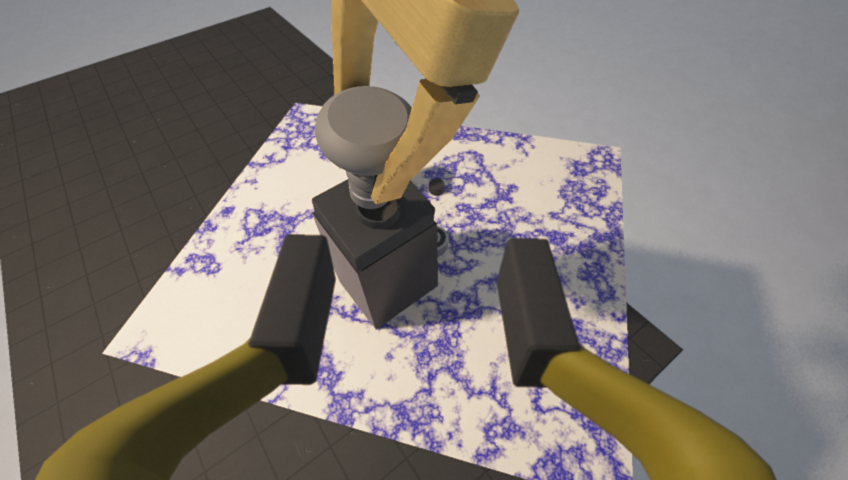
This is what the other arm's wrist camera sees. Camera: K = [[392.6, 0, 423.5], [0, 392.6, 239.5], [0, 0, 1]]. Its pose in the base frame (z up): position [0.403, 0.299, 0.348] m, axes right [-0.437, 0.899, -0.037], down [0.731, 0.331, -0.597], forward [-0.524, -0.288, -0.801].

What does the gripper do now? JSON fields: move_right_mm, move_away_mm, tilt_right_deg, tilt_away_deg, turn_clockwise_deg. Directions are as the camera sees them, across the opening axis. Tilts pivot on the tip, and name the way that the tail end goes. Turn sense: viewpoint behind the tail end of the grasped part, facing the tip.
{"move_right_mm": 4.5, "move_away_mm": 2.2, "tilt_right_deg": -1, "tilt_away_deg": 1, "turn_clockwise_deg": 0}
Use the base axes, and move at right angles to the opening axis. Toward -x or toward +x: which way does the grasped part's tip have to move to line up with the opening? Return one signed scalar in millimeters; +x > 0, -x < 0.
-4
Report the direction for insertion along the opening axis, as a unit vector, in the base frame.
[-0.08, -0.16, -0.98]
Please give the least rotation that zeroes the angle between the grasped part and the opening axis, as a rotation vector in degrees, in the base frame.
[1, 0, 0]
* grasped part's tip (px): [370, 192]
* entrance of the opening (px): [378, 203]
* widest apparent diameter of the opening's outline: 40 px
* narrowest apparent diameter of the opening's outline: 33 px
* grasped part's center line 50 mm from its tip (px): [369, 142]
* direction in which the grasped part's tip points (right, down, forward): [-0.10, 0.47, 0.88]
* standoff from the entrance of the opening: 18 mm
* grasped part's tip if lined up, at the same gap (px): [377, 189]
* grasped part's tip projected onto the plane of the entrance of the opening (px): [372, 206]
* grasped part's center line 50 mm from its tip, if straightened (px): [367, 141]
